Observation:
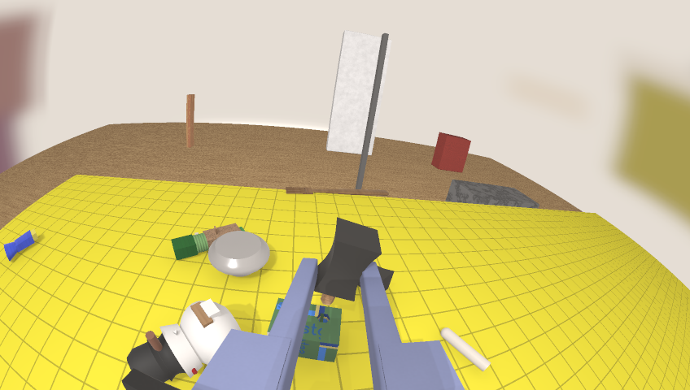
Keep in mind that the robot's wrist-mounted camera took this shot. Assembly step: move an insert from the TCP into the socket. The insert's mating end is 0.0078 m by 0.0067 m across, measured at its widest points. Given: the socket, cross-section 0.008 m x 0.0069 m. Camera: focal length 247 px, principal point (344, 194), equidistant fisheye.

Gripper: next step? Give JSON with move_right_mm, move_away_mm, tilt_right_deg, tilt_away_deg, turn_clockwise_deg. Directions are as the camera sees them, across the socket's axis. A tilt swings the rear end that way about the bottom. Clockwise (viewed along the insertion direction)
{"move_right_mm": -0.1, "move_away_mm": -5.0, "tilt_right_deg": -11, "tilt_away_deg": 0, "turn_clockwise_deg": 2}
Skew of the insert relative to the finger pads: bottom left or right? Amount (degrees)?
Left, 17°
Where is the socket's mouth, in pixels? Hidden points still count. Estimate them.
(323, 317)
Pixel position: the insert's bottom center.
(326, 300)
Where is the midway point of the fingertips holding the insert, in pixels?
(338, 268)
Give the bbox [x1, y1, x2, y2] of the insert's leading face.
[320, 296, 332, 305]
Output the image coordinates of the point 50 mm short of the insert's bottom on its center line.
(357, 235)
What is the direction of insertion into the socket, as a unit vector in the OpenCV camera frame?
[-0.15, 0.90, 0.40]
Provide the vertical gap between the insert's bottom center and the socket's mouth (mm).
10.4 mm
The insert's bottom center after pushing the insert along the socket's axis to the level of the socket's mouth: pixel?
(324, 311)
